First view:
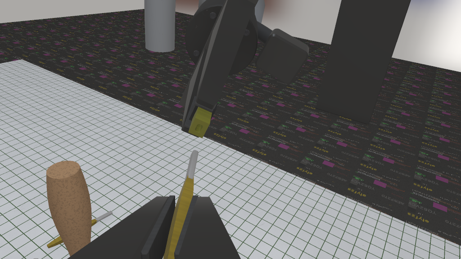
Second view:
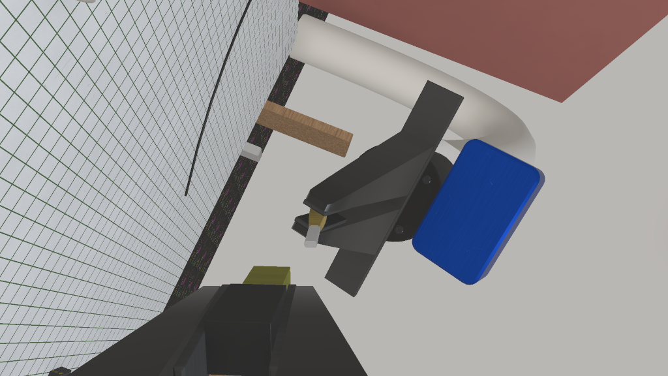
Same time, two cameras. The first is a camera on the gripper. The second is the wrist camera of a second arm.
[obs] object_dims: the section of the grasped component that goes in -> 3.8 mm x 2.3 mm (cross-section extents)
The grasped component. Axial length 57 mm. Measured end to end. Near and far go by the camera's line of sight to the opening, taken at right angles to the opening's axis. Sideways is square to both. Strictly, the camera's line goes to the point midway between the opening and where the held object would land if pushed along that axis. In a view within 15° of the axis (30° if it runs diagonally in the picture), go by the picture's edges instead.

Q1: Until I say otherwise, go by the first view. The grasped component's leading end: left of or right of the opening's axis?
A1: Right
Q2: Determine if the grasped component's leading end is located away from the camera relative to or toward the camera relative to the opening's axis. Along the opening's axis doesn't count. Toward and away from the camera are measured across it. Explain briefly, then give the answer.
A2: The first view: leading end at [194, 153], opening at [198, 128]
The second view: leading end at [310, 244], opening at [272, 280]
Let g be the gap along the axis, d the offset away from the first view's camera, and s the offset to the right in the first view
s ≈ 0.9 mm
In the first view it looks 9.9 mm out along the axis: 0.52 g + 0.86 d - 0.01 s = 9.9
In the second view it looks 5.3 mm across the axis (right is positive): -0.96 d - 0.27 s = 5.3
Solving: g = 28.6 mm, d = -5.8 mm
So: Toward
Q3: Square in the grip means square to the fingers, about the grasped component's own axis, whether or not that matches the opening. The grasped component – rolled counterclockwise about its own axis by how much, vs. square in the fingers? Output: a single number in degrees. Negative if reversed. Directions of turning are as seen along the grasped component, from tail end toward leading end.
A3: -26
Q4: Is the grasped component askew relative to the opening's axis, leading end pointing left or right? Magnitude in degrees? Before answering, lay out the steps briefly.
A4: Leading end at [194, 153]
30 mm back along its center line: [181, 213]
If it were straight, that would be at [180, 210]
The difference has a component of 2.0 px right
At about 3.31 px/mm, that's 2.0 / 3.31 = 0.6 mm
Its tail end leans asin(0.6 / 30) = 1° that way, so its leading end points left
So: 1 degree left
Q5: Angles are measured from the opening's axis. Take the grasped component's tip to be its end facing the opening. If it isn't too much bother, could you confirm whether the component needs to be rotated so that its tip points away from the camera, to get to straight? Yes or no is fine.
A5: Yes
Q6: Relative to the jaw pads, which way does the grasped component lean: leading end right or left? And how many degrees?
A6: 1 degree right
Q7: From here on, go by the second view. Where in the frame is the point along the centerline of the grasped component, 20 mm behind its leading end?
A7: [315, 224]
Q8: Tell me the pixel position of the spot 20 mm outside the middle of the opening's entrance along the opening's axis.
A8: [286, 253]
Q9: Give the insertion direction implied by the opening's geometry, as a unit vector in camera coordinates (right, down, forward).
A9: [-0.07, 0.18, -0.98]
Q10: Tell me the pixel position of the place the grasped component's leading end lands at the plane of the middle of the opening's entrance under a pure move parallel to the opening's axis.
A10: [296, 282]
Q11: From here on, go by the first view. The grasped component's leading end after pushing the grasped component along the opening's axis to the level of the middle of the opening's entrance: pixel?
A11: [203, 118]
